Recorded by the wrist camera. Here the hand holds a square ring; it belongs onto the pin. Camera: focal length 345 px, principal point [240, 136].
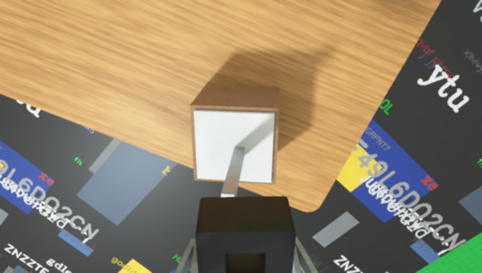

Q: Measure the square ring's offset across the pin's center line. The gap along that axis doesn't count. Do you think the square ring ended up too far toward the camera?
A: Yes
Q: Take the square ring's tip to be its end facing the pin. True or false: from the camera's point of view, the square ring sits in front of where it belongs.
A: True
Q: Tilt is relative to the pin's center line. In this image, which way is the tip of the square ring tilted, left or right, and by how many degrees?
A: Left, 8 degrees
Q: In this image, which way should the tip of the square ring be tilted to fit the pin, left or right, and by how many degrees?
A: Right, 8 degrees
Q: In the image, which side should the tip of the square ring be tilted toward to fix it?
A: Right
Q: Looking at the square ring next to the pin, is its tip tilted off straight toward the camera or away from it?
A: Its tip is tilted off toward the camera.
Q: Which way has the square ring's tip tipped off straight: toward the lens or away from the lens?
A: Toward the lens, by 4°.
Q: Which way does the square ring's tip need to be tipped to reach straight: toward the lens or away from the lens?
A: Away from the lens, by 4°.
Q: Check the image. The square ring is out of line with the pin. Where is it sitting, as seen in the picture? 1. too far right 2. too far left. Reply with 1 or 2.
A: 1
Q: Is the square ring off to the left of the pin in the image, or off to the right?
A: It's off to the right.
